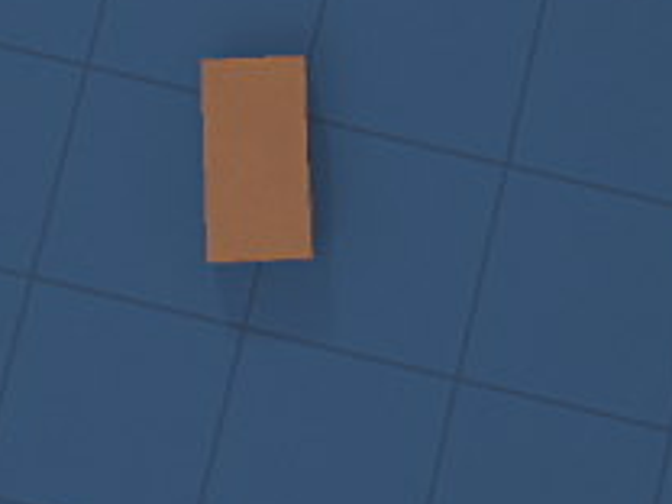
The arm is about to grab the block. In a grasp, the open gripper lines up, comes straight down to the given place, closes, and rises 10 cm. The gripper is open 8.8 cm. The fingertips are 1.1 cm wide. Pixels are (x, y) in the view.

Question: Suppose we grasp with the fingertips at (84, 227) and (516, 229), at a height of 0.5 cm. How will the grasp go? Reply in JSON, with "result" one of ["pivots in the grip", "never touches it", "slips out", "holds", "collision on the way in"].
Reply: {"result": "holds"}
